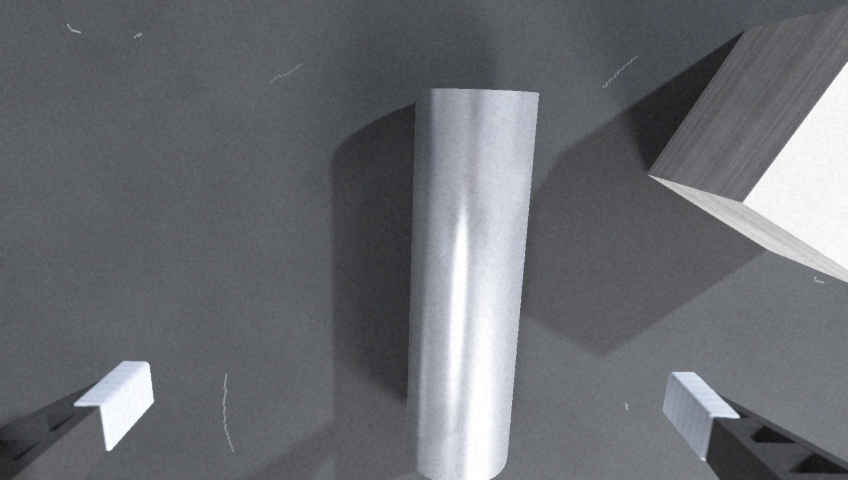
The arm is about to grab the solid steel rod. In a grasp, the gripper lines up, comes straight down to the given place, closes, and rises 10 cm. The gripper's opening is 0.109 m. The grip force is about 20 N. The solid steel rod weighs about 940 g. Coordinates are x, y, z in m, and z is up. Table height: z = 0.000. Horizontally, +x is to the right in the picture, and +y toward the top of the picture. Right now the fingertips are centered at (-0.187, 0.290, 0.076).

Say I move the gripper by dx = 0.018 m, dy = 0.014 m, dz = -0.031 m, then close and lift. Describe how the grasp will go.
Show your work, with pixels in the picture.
Open fingertips: (273, 271) and (683, 281)
Their height above the table: 0.045 m
Way in: clear.
Between the pads: nothing. They close 0.009 m short of it.
Answer: The fingers miss it, and close on air.

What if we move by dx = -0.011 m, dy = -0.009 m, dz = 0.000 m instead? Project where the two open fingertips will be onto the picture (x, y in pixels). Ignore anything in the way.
(105, 421) and (608, 429)

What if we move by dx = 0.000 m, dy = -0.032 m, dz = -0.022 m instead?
(209, 446) and (613, 453)

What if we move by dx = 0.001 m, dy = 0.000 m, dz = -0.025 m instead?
(204, 332) and (621, 341)
